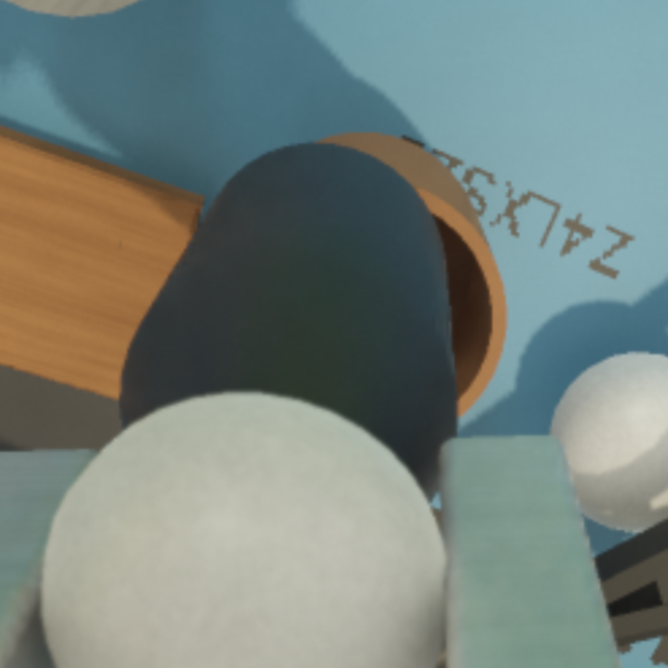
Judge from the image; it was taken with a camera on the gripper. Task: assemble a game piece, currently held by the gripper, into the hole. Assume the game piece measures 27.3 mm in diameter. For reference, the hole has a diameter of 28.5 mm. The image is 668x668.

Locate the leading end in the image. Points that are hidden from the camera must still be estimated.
[323, 270]
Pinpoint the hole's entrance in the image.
[370, 320]
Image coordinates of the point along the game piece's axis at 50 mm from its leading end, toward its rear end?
[286, 439]
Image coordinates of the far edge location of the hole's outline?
[371, 436]
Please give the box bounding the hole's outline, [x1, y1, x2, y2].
[246, 194, 491, 436]
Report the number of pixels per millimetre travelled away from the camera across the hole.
8.5
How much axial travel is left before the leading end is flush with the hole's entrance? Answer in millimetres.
2.6 mm
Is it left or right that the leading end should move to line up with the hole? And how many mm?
right, 5.2 mm
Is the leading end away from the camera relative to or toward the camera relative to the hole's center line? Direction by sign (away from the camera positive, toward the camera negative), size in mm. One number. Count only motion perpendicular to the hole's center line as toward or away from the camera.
-6.4
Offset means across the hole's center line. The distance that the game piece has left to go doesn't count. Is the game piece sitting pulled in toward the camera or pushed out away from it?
Pulled in toward the camera, 6.4 mm.
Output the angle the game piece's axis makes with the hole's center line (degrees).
3 deg
